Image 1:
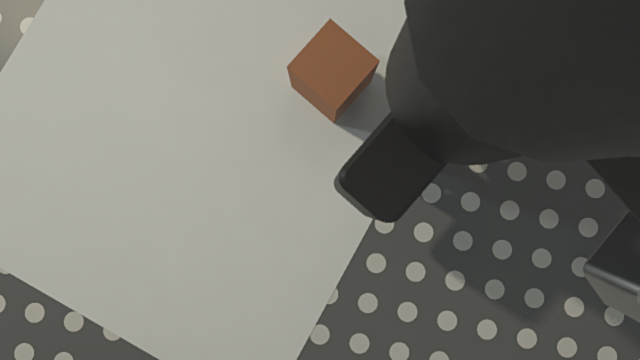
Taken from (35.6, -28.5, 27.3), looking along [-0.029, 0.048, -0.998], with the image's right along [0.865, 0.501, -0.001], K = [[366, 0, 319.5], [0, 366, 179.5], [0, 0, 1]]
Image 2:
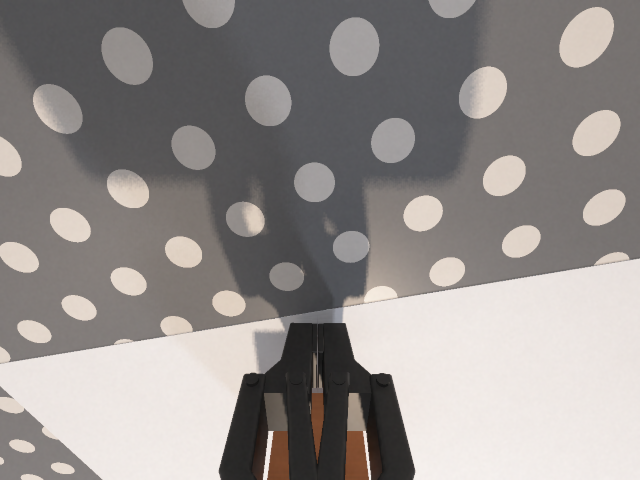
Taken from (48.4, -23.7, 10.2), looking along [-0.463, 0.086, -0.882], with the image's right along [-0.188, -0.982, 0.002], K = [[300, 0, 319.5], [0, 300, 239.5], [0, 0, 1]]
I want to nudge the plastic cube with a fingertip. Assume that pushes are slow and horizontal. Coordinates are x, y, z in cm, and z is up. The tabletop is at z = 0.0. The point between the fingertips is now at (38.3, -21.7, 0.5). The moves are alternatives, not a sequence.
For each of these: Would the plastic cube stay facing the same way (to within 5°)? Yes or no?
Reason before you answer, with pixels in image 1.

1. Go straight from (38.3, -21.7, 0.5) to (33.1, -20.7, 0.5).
Center of mass: (332, 75)
Path: (397, 139) to (343, 92)
The line of the push goes through the center of mass.
That leaves almost no lever to turn it.
Answer: Yes

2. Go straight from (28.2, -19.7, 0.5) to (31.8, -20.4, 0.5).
Center of mass: (332, 75)
Path: (293, 48) to (329, 80)
The line of the push goes through the center of mass.
That leaves almost no lever to turn it.
Answer: Yes
